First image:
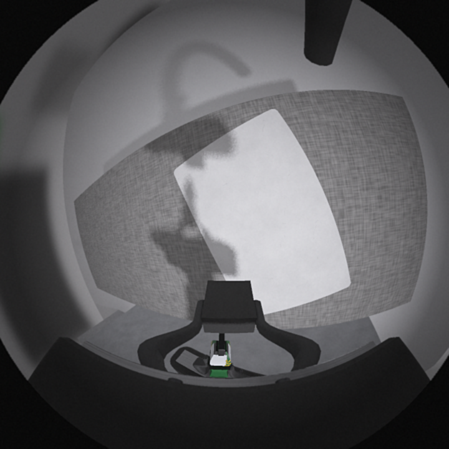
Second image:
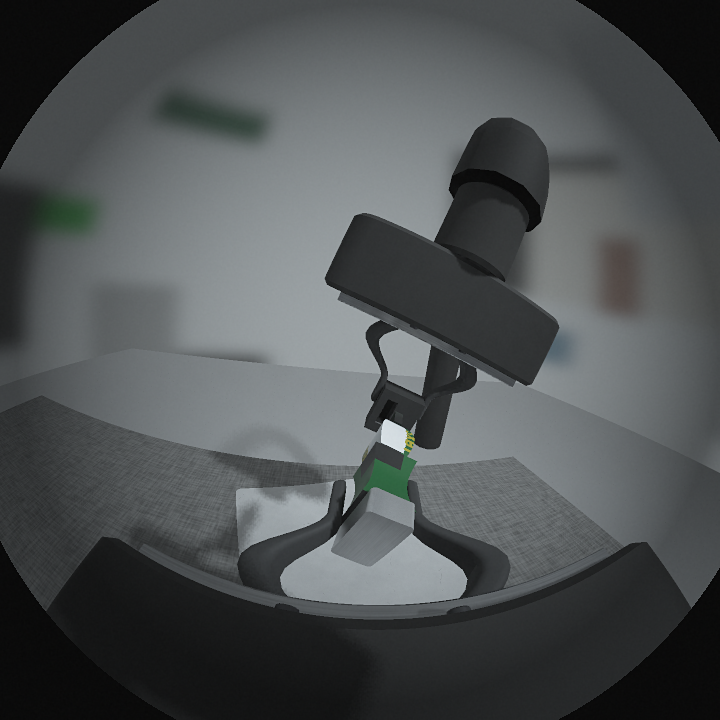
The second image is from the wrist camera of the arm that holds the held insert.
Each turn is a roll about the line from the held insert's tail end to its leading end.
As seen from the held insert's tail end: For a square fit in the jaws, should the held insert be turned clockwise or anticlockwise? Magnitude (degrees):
Anticlockwise, 26.9°

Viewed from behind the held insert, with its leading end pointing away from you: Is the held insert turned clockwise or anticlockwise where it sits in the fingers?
Clockwise

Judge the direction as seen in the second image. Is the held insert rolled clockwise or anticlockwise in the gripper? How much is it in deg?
Clockwise, 26.9°

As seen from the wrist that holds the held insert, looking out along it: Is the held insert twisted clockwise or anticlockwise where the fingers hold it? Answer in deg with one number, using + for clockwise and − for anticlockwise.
26.9
